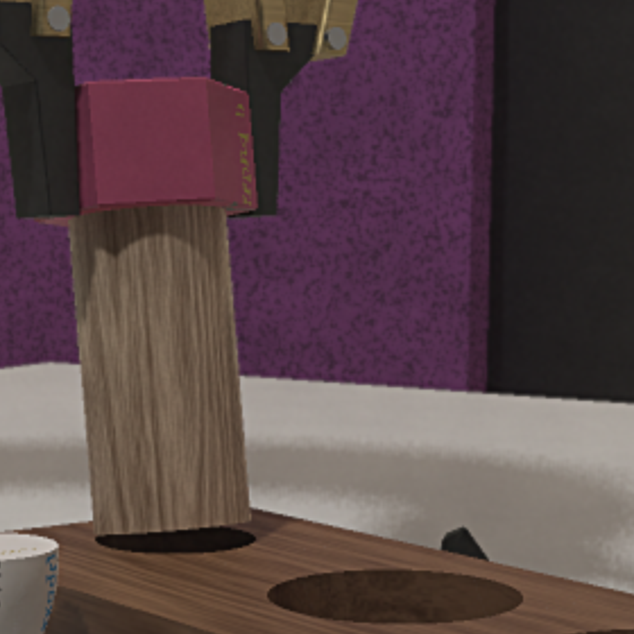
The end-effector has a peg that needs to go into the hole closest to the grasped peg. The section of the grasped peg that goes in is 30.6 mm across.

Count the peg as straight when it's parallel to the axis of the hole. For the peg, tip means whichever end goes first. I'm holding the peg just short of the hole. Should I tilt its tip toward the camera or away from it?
Away from the camera.
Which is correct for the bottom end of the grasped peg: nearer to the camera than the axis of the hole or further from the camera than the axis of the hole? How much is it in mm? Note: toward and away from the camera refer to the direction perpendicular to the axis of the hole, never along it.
Hard to tell from this view: somewhere between 7 mm nearer and 3 mm further. I'd look again from closer, or from another side.
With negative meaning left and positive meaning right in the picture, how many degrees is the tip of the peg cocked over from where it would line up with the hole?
5°
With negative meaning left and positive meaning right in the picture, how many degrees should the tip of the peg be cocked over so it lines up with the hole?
-5°
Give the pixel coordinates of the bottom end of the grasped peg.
[173, 527]
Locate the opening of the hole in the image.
[176, 538]
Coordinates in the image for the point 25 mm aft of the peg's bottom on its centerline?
[162, 399]
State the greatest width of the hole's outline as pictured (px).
161 px
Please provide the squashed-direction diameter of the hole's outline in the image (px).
29 px
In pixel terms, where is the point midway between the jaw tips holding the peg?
[150, 217]
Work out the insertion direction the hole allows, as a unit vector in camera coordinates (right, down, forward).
[-0.02, 0.99, 0.13]
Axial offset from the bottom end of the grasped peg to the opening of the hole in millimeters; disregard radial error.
3 mm
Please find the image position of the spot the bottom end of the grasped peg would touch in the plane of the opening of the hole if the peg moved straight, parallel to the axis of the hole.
[173, 540]
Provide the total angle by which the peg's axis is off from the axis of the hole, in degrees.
9 degrees
